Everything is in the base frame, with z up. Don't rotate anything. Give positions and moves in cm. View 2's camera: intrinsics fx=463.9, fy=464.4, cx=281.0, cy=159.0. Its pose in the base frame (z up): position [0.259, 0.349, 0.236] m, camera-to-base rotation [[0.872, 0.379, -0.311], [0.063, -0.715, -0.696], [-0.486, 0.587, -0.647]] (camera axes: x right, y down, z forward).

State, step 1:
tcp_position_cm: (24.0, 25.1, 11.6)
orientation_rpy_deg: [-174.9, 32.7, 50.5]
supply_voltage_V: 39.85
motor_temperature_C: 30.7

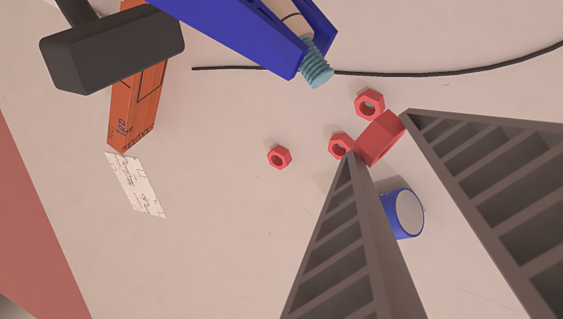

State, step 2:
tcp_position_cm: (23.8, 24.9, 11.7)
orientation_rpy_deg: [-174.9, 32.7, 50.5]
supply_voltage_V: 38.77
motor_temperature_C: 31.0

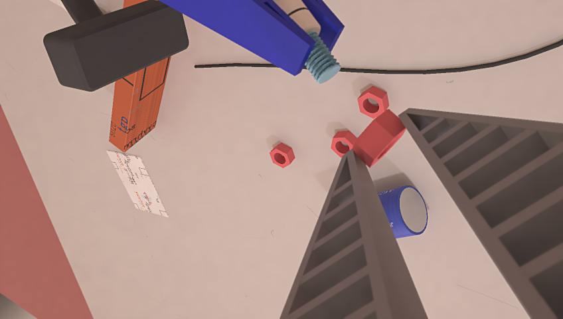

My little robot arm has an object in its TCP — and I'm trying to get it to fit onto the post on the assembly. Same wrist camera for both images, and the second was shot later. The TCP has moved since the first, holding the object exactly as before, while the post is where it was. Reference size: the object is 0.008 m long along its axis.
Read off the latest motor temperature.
31.0 C
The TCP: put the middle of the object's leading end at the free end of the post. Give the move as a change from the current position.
(-1.9, 1.0, -0.8)
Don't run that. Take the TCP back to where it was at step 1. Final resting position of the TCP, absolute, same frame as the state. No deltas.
(24.0, 25.1, 11.6)
